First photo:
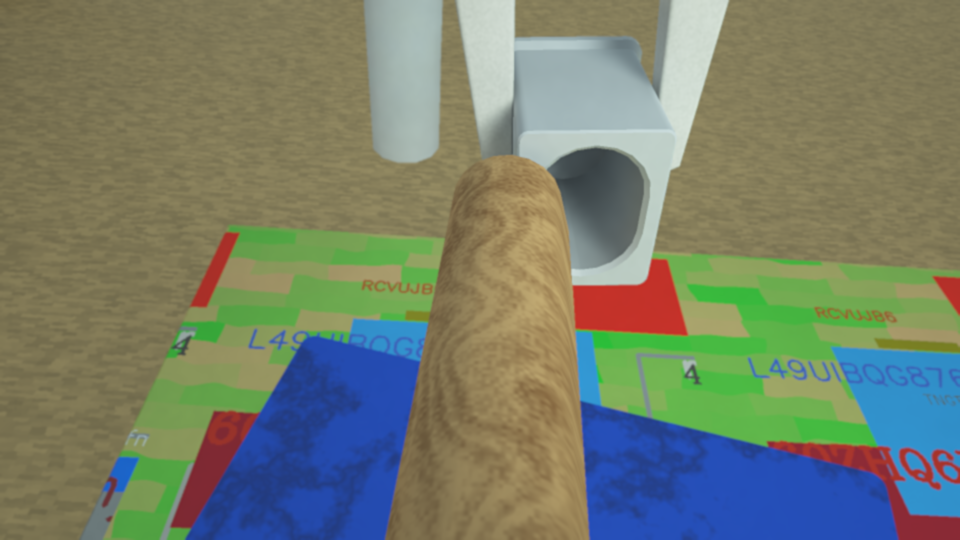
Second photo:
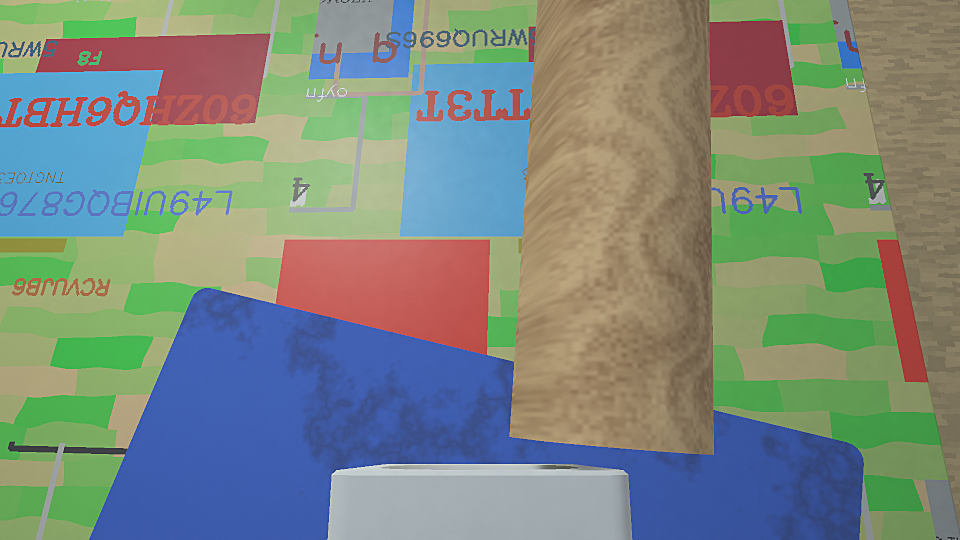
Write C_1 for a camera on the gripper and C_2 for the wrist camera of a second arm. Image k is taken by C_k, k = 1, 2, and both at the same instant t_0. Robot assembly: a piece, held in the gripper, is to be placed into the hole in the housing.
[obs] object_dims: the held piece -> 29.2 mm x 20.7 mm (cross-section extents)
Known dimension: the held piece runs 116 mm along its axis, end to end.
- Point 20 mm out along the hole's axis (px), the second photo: (480, 308)
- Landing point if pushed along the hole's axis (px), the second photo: (604, 466)
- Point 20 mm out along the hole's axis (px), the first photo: (603, 282)
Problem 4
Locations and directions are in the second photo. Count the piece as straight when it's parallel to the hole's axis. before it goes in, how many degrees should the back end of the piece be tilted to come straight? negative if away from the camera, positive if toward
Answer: -2°
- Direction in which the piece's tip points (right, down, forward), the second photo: [-0.08, 0.97, -0.24]
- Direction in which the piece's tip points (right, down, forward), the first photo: [0.07, -0.62, 0.78]
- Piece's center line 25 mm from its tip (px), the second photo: (609, 250)
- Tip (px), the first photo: (512, 221)
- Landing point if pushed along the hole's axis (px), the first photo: (511, 213)
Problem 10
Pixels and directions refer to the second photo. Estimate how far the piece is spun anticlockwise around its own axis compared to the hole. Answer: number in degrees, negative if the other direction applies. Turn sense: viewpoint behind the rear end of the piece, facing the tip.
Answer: 15
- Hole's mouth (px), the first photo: (588, 216)
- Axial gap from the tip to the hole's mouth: 3 mm
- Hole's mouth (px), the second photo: (480, 466)
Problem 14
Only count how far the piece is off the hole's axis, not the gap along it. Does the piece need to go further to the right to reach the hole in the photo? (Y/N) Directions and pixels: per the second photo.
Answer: N
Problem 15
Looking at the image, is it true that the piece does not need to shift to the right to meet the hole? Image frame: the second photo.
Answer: Yes
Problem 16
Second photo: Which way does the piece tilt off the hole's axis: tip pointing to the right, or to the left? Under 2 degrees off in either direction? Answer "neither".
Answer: Left
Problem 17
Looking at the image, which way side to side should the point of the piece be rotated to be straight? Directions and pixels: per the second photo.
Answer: Right
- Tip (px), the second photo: (603, 444)
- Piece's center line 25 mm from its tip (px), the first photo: (507, 306)
